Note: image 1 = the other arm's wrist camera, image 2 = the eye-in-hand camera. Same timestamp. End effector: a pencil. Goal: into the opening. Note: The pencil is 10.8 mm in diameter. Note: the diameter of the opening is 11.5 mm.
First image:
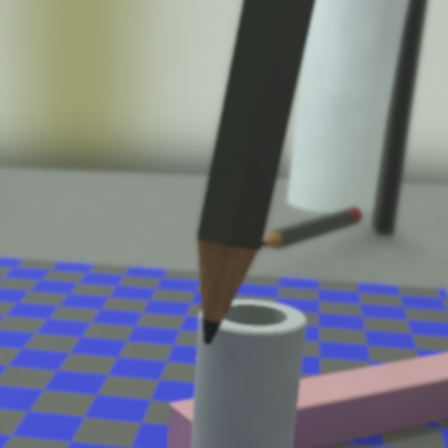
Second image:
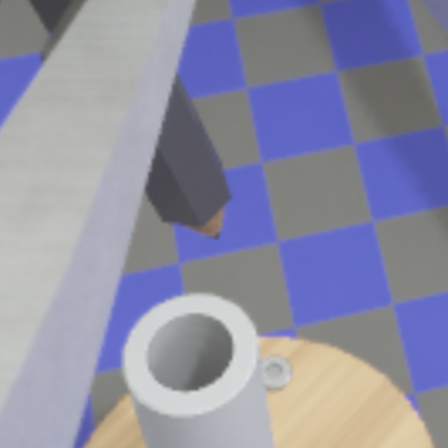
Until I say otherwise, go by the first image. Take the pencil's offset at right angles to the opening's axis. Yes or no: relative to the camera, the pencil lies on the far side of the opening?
No

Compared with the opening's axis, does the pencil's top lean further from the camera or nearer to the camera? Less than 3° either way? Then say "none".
Further

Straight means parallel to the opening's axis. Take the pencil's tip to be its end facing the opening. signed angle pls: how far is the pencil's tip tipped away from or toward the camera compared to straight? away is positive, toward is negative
-6°

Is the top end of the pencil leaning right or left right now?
Right

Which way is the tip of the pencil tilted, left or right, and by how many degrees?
Left, 8 degrees

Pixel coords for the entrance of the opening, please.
[252, 314]

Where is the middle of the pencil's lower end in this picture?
[207, 343]

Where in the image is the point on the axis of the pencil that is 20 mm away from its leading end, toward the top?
[234, 211]

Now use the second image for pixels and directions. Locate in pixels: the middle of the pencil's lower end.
[216, 235]

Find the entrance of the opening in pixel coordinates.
[190, 352]

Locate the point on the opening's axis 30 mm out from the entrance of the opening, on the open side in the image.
[164, 240]

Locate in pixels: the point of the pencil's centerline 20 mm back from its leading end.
[185, 179]

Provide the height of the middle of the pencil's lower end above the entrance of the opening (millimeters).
0

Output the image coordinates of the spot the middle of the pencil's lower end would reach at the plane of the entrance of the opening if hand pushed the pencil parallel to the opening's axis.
[216, 236]

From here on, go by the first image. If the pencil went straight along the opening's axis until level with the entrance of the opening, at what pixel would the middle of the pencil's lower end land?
[207, 345]
